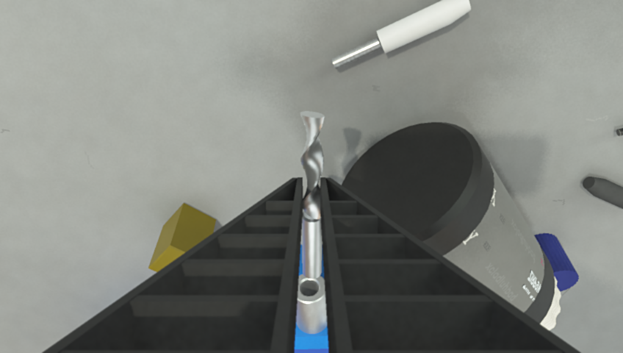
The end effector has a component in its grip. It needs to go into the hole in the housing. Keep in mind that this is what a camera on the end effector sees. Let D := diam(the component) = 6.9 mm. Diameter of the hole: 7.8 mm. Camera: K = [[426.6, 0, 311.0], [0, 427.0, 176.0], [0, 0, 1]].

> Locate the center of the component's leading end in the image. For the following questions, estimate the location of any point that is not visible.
(312, 272)
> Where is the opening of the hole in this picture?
(309, 286)
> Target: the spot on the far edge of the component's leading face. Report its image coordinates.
(311, 266)
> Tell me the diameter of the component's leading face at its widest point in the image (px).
15
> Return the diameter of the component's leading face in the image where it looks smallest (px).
12
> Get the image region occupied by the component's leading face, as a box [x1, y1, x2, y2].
[304, 266, 319, 278]
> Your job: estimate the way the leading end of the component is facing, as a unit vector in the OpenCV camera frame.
[0.00, 0.78, 0.63]
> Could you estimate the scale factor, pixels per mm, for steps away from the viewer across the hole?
2.1
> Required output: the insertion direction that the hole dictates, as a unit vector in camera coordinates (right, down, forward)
[0.06, 0.76, 0.65]
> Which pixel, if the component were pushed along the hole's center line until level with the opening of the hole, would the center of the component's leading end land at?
(314, 295)
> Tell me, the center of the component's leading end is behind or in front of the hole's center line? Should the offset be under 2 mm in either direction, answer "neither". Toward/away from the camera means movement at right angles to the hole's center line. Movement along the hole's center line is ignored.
In front
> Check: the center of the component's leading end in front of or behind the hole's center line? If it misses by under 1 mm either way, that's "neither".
In front
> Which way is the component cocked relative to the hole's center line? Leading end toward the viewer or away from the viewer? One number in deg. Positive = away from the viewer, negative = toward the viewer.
-2
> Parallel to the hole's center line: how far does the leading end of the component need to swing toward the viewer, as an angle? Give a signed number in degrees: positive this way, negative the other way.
-2
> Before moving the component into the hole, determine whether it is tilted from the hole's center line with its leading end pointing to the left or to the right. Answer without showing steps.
Left
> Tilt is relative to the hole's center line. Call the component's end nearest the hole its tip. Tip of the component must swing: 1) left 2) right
2
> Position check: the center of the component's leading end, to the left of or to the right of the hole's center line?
Right
